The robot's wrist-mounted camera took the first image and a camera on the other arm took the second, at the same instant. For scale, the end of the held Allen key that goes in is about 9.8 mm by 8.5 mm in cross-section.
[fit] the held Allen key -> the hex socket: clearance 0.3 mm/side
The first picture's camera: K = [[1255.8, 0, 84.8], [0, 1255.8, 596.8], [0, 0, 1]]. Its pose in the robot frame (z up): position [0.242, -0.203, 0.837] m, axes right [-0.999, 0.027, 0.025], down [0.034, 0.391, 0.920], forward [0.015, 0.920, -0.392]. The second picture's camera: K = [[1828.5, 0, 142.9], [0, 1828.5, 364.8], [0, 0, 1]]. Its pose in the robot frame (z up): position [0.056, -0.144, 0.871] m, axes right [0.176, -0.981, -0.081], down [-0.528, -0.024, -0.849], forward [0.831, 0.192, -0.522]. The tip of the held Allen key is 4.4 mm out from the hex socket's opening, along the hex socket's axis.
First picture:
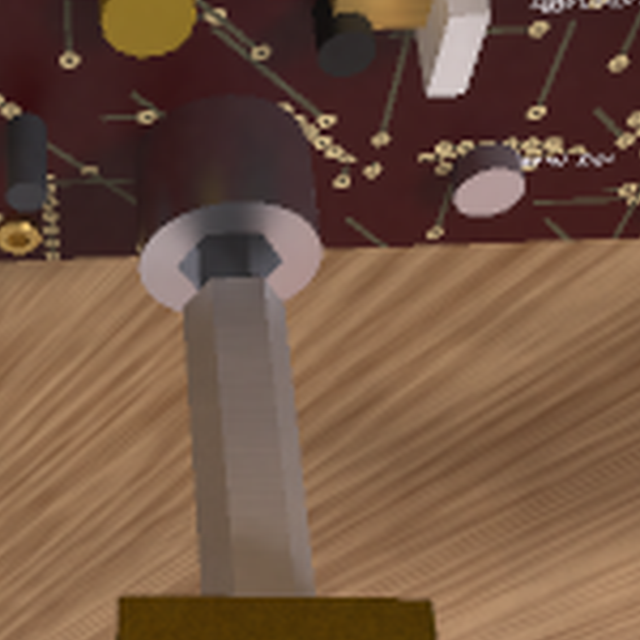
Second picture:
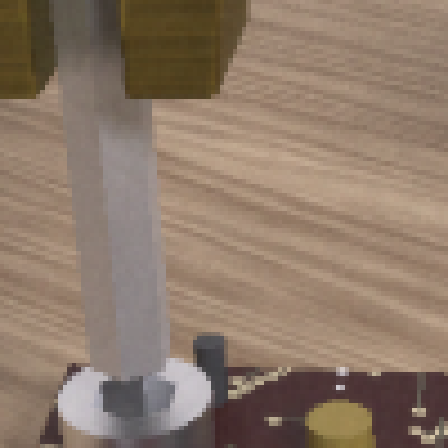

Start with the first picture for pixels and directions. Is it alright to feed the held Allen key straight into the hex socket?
Yes. It's lined up and straight, so slide it straight in.

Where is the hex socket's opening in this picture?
(229, 263)

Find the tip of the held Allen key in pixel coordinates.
(232, 300)

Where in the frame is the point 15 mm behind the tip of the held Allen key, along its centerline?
(244, 436)

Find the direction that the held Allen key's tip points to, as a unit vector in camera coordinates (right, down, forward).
[-0.02, -0.92, 0.40]

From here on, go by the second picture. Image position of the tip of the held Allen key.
(131, 362)

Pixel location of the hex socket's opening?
(134, 395)

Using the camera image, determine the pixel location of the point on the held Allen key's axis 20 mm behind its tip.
(116, 204)

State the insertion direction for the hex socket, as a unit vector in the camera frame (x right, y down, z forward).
[0.08, 0.85, 0.52]

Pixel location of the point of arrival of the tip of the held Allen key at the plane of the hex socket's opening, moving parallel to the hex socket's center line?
(134, 395)

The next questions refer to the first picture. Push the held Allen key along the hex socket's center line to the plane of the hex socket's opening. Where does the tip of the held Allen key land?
(229, 263)

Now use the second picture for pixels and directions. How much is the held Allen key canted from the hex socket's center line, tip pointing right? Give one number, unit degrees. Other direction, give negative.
0
